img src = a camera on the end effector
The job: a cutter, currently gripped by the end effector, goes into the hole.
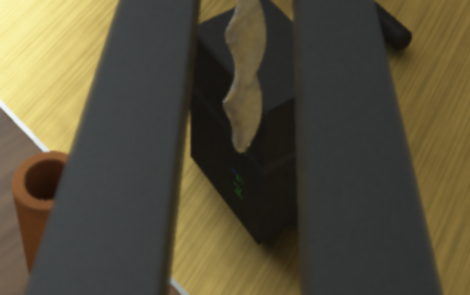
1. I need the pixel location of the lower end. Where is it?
(241, 137)

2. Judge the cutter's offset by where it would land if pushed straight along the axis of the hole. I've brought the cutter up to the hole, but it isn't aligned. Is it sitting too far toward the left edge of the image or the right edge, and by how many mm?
The right edge, 37.0 mm

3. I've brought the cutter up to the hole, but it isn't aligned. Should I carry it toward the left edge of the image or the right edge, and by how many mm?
The left edge, 37.0 mm

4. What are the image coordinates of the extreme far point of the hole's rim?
(49, 160)

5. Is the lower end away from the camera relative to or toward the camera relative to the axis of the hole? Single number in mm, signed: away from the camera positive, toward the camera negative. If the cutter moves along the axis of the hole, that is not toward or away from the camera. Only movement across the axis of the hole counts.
1.5

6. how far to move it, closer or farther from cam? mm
closer, 1.5 mm

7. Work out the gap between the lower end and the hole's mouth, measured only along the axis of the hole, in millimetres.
6.3

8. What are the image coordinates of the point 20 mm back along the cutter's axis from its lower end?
(244, 64)

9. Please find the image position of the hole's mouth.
(48, 179)

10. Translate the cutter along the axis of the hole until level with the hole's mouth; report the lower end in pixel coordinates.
(240, 157)
